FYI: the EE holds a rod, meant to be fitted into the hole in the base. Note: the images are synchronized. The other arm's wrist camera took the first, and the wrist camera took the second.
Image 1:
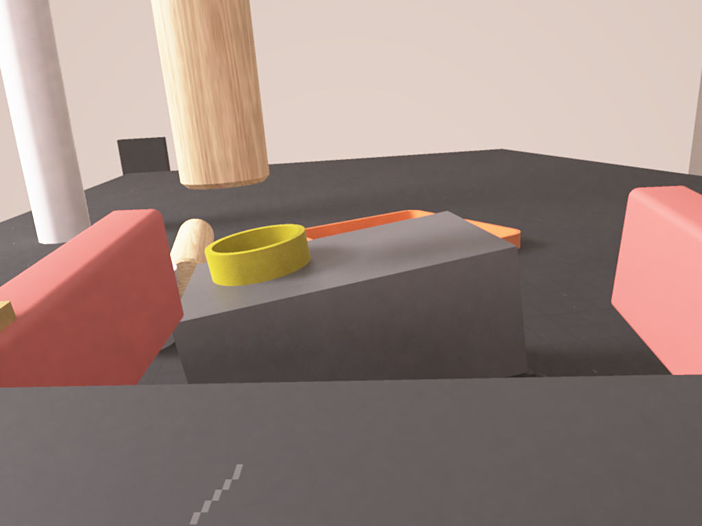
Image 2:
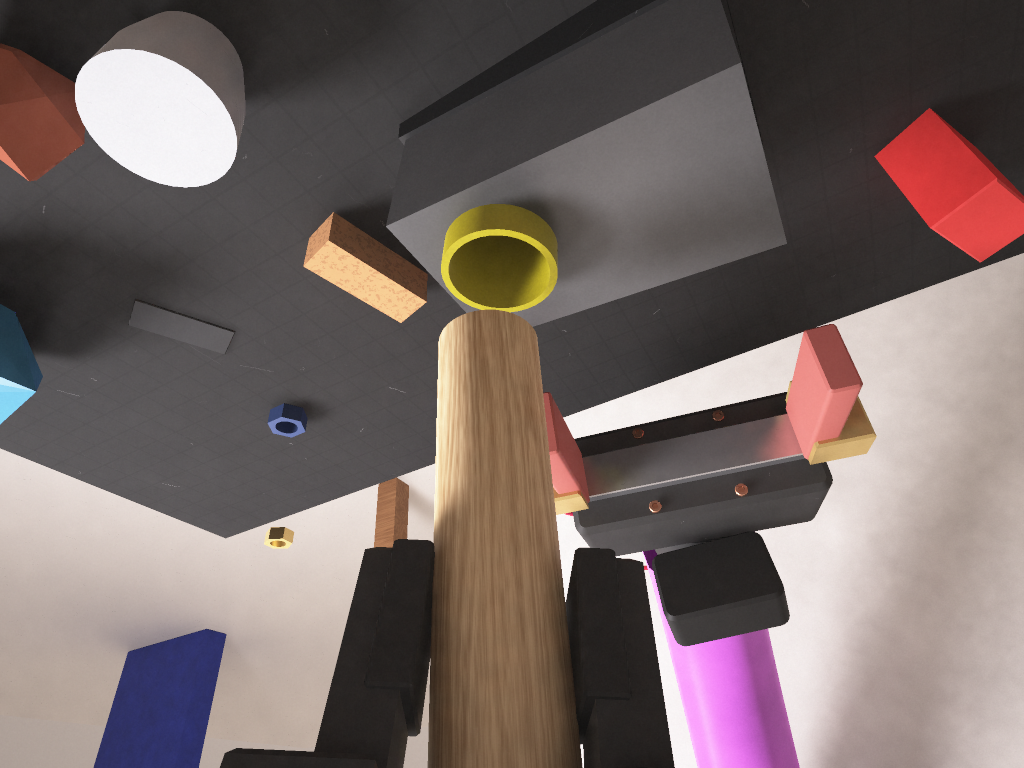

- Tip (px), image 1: (226, 183)
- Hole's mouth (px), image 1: (255, 238)
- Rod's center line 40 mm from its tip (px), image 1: (206, 37)
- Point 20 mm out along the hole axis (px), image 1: (240, 175)
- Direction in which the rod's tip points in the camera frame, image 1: [0.07, 0.96, 0.28]
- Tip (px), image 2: (488, 339)
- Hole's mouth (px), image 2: (499, 274)
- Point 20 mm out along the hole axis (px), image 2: (495, 331)
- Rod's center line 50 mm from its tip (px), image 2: (495, 518)
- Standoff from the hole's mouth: 19 mm
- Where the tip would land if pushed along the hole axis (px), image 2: (492, 286)
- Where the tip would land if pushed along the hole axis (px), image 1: (241, 243)
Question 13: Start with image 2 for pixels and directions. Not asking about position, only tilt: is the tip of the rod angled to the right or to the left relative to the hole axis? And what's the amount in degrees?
Left, 5°
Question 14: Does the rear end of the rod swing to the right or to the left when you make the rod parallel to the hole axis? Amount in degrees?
Left, 5°
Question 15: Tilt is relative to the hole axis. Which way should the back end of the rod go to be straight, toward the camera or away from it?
Away from the camera, by 4°.
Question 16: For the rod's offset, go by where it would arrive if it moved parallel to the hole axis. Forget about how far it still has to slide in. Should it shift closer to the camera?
Yes
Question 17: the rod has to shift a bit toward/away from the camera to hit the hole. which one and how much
toward, 5 mm
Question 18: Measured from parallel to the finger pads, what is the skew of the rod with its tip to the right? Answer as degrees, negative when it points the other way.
-5
